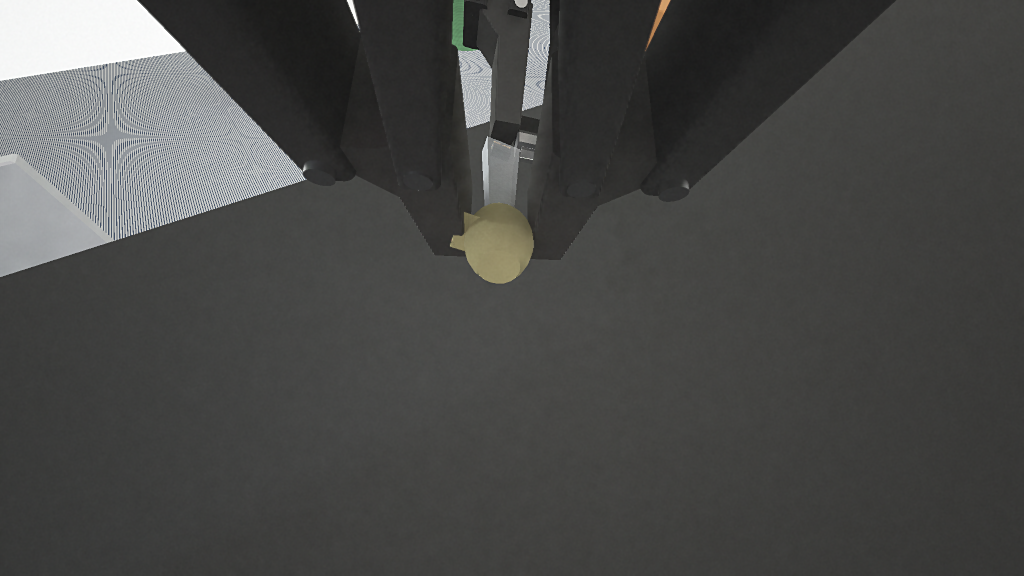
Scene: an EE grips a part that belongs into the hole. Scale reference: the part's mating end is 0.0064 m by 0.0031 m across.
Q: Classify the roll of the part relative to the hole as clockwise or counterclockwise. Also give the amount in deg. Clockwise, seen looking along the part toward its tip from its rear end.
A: Clockwise, 9°
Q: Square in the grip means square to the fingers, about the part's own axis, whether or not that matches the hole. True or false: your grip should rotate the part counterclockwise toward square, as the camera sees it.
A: True
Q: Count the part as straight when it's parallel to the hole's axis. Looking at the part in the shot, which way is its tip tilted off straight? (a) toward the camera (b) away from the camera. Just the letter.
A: b
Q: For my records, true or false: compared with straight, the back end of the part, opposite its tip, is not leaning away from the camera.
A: True
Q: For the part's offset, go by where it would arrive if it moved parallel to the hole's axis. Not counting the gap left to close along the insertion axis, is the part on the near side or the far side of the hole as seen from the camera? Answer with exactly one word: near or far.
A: near
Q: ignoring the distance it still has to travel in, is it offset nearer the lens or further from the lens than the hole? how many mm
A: nearer the lens, 4.2 mm
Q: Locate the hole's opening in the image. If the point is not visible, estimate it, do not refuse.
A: [530, 153]
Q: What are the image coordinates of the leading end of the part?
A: [500, 143]
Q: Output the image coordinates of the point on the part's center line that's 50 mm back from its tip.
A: [499, 219]
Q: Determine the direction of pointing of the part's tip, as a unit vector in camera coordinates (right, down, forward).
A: [-0.01, -0.68, 0.73]
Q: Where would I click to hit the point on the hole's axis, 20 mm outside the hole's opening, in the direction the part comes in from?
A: [532, 184]
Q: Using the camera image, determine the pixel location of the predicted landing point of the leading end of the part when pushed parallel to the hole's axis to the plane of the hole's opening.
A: [500, 143]
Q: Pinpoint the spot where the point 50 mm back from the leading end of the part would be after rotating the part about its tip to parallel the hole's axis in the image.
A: [497, 234]
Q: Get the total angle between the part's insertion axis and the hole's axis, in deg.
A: 6°
